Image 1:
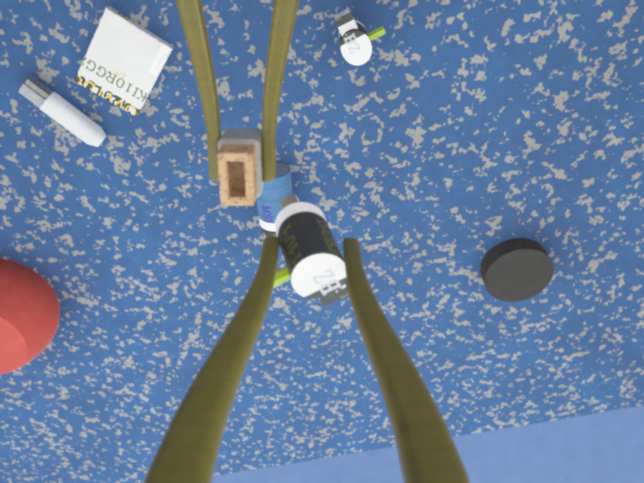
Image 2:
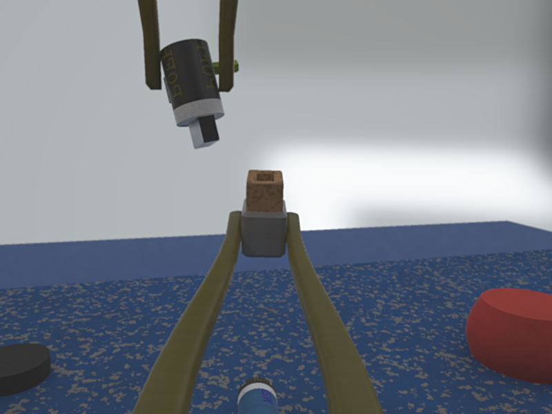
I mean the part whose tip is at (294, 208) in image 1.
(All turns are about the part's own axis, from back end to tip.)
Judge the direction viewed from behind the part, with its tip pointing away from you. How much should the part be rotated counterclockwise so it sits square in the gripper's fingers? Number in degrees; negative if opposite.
-23

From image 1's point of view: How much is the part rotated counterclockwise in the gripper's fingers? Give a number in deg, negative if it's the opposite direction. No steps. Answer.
23

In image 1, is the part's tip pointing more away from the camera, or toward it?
Away
